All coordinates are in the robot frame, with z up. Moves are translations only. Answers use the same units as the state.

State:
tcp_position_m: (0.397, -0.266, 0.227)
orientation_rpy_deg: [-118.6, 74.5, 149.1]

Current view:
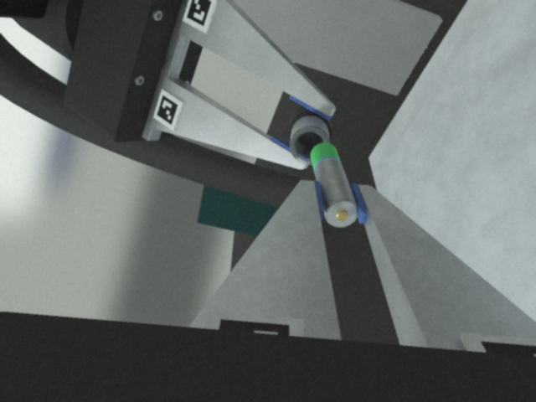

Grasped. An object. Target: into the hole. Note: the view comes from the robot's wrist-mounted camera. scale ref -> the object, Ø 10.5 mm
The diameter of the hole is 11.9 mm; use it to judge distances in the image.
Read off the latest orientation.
[-118.6, 74.5, 149.1]
